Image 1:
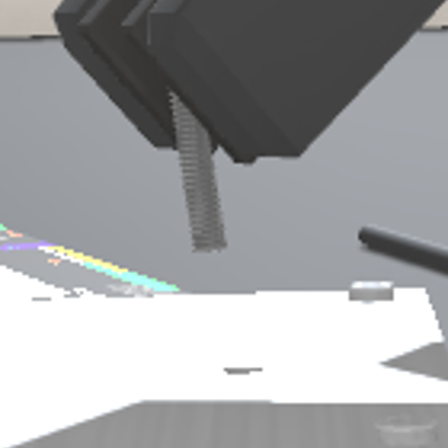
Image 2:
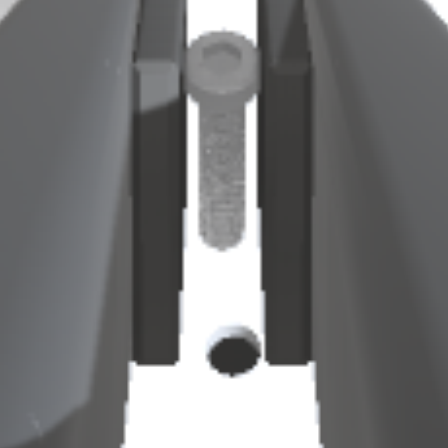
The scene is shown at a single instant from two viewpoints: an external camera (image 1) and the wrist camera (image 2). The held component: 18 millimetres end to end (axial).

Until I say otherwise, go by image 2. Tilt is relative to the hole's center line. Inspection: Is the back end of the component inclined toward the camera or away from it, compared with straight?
The back end is inclined 6° away from the camera.
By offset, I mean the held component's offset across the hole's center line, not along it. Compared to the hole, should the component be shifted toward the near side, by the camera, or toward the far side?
Toward the near side, 3 mm.
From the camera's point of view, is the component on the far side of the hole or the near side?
The far side
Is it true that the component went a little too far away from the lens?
Yes
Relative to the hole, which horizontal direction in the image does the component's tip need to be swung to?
Right
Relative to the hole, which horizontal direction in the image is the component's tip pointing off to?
Left
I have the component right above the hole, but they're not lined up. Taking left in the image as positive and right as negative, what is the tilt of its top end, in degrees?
-2°
